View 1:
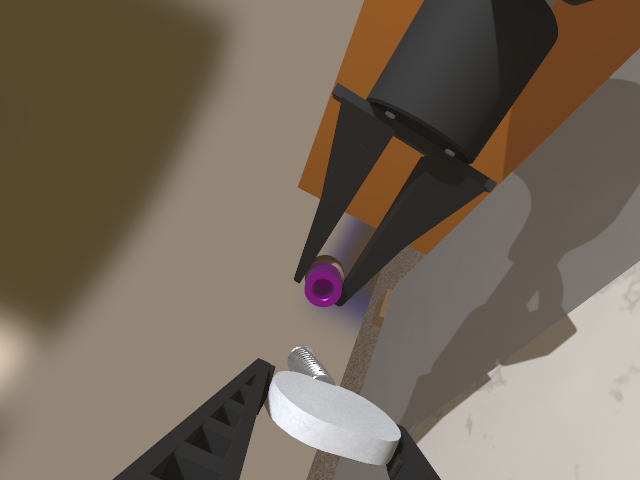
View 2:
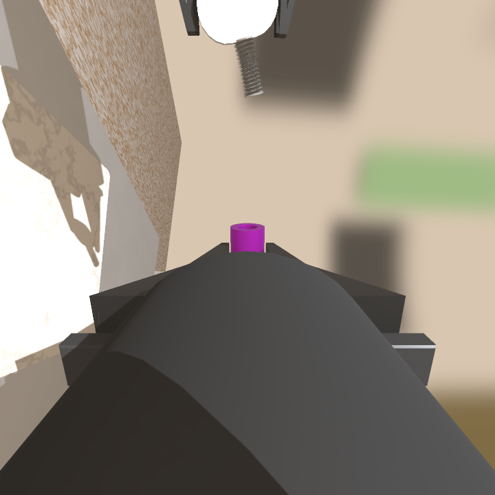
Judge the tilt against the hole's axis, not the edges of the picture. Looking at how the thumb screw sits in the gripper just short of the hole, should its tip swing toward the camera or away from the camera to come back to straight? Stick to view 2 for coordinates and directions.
Its tip should swing 16° toward the camera.
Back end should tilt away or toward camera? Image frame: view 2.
away
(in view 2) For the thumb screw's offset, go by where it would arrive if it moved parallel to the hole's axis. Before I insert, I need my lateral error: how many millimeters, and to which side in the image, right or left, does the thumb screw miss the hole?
3 mm, right
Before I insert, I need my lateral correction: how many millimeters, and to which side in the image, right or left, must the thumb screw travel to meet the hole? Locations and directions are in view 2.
3 mm, left
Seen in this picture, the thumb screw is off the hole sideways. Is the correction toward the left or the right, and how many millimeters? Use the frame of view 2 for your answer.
Toward the left, 3 mm
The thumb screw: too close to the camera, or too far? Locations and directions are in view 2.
Too far
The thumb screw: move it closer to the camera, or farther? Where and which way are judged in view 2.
Closer
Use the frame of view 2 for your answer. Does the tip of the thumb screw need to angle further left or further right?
Further left
